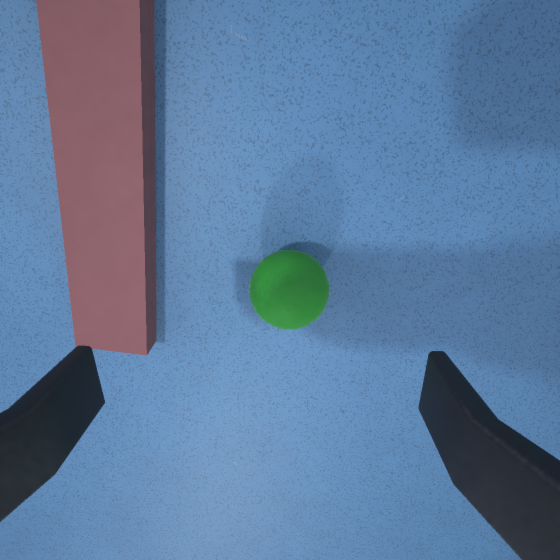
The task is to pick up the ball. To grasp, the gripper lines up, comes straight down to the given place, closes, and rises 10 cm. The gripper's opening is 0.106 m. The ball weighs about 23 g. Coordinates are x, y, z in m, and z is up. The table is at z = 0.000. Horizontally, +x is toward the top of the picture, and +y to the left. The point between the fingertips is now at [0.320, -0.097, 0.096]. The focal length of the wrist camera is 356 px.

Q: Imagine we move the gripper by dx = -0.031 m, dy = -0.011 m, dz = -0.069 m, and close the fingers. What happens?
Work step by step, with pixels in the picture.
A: Open fingertips: [193, 341] and [389, 344]
Their height above the table: 0.027 m
Way in: clear.
The fingers overlap it by 0.006 m from their tips.
They only catch its edge, so the first finger pushes it aside.
Answer: A finger catches its edge, and pushes it aside.

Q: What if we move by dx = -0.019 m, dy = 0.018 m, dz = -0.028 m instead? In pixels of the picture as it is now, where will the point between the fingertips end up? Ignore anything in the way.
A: [222, 371]

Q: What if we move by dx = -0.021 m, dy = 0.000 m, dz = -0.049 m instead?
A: [268, 348]
